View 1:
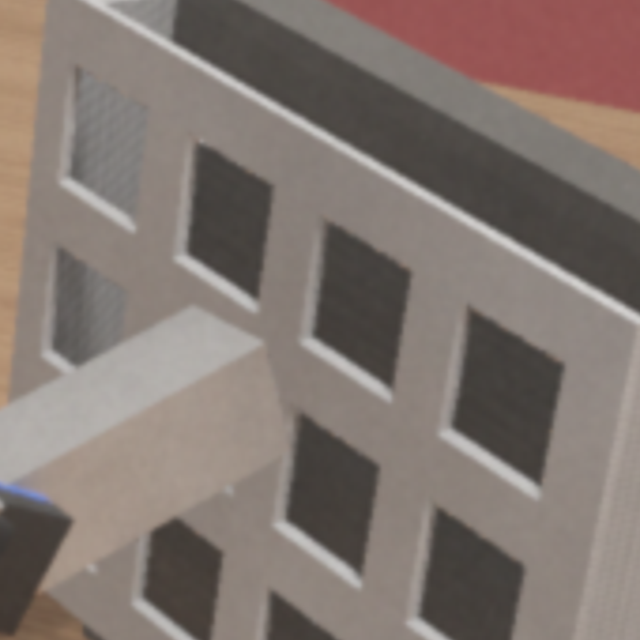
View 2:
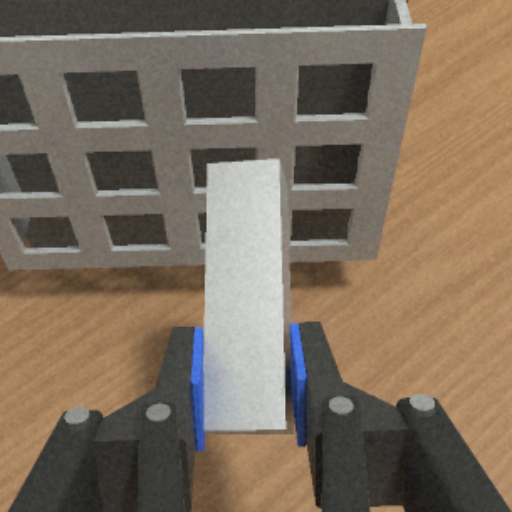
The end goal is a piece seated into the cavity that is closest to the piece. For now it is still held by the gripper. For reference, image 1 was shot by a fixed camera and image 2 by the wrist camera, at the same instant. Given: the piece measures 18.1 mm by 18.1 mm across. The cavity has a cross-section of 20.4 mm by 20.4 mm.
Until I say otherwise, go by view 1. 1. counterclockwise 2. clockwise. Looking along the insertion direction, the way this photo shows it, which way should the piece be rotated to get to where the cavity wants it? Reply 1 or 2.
2
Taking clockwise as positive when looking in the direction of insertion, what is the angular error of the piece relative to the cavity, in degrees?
-9°
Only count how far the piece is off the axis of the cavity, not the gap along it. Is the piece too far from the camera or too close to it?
Too close to the camera, by 5.2 mm.
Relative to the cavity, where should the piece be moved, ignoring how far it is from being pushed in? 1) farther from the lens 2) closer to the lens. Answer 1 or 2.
1
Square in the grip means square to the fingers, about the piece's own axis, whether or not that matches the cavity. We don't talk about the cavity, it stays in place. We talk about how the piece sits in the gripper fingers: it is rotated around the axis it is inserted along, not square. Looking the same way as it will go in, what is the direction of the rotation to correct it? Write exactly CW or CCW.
CW
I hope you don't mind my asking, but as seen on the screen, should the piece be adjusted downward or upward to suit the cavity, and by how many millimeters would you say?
Upward, 6.1 mm
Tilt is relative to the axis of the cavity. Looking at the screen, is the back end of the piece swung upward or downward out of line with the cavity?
downward
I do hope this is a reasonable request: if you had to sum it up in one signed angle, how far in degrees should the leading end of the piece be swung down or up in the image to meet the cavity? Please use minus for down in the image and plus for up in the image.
-14°
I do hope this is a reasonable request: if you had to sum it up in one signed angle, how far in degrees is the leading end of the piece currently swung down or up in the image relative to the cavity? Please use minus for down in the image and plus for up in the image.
+14°
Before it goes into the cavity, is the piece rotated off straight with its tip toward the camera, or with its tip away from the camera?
It's rotated with its tip toward the camera.
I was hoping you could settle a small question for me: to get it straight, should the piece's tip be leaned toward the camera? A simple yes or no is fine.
No
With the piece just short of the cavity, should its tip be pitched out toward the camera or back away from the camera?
Back away from the camera
